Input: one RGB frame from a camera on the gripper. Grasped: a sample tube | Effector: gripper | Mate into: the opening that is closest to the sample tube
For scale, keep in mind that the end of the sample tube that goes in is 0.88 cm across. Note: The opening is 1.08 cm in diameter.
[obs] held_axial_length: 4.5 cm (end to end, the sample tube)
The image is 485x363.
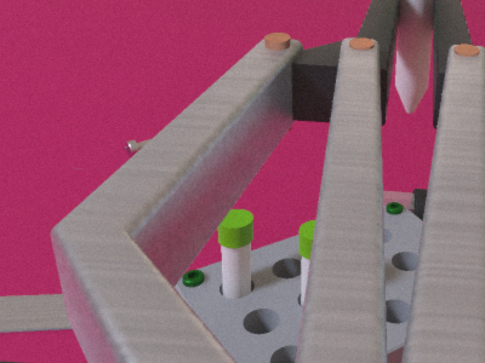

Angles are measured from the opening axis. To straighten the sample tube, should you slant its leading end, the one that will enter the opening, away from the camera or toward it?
toward
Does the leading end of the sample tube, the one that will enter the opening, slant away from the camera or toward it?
away
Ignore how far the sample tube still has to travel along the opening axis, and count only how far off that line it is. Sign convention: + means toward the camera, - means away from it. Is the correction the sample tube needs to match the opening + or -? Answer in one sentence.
The correction is -.
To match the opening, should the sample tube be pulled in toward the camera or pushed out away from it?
Pushed out
